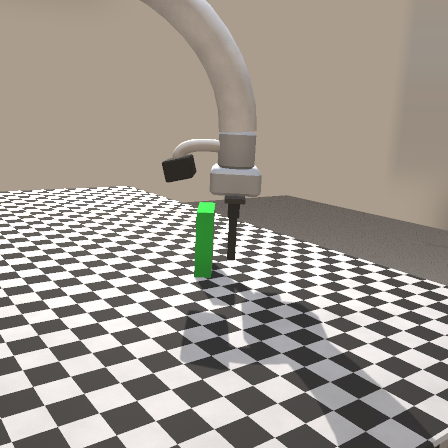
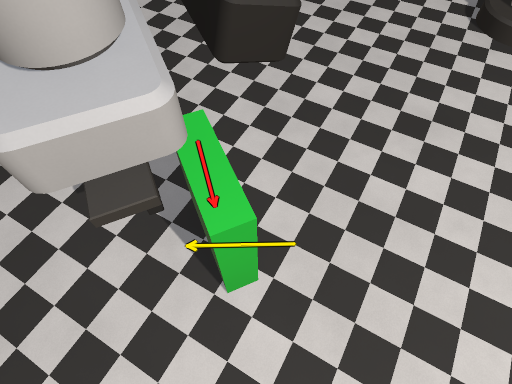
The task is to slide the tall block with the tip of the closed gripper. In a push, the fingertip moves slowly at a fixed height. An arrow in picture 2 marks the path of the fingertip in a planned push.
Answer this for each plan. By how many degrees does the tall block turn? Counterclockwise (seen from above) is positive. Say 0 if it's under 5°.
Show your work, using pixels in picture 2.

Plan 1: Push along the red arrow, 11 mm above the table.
Center of mass: (216, 207)
Path: (198, 141) to (214, 205)
The line of the push goes through the center of mass.
That leaves almost no lever to turn it.
Answer: 0
